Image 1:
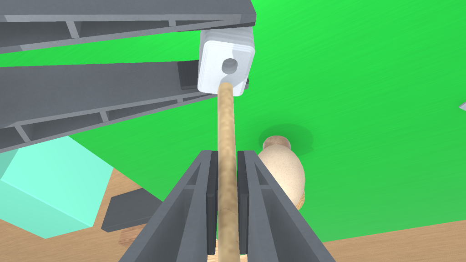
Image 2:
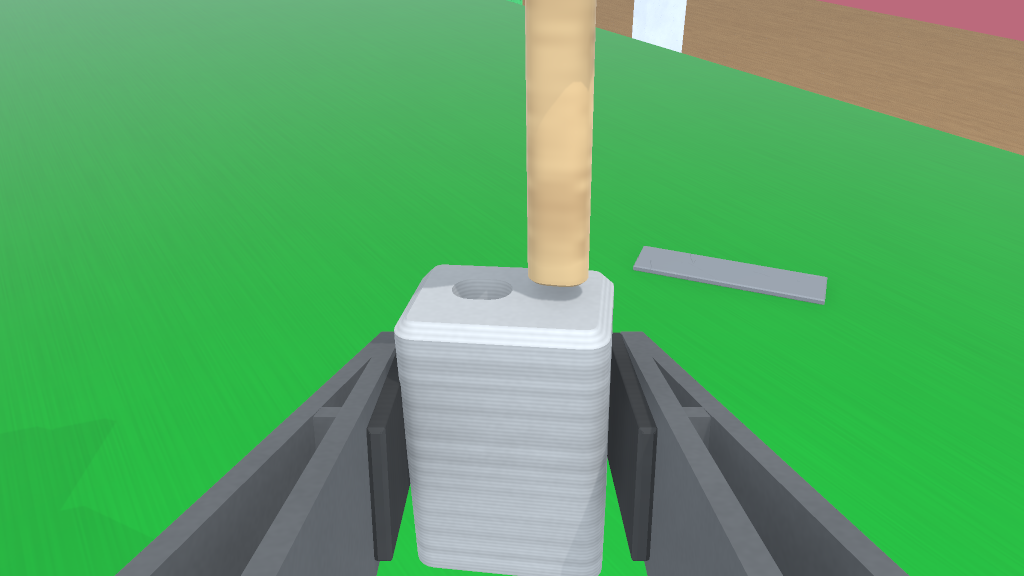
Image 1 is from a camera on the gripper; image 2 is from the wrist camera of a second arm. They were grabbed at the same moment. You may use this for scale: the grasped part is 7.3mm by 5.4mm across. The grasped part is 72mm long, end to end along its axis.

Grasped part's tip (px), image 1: (225, 88)
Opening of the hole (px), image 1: (229, 66)
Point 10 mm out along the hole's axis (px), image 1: (230, 84)
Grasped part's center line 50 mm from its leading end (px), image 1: (227, 206)
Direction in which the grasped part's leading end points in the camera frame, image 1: [-0.03, -0.76, 0.65]
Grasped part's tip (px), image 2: (558, 278)
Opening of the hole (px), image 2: (482, 289)
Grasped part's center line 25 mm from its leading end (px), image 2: (559, 63)
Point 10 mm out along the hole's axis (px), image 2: (478, 212)
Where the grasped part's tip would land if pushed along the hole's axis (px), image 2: (558, 292)
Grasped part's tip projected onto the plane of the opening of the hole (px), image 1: (225, 85)
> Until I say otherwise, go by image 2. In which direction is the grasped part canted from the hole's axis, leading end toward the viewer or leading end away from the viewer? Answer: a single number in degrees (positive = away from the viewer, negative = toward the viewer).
0
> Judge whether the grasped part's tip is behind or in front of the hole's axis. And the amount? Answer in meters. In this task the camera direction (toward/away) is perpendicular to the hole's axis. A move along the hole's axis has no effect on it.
In front, 0.0014 m
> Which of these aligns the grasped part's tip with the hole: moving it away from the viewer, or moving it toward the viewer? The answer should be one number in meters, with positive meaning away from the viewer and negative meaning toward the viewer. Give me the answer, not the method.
+0.0014
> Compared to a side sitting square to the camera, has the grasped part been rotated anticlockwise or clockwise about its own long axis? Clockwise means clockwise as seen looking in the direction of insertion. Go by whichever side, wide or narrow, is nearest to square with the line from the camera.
Clockwise
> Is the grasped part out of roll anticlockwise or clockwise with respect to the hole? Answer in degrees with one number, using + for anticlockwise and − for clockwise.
-4
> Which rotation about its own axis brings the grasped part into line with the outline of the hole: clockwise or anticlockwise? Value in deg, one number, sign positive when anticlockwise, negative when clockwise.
+4
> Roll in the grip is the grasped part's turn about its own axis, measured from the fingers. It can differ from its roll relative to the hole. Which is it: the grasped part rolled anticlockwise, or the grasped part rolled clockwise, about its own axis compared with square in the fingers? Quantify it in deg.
Clockwise, 15°
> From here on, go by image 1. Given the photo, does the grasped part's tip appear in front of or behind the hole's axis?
Behind
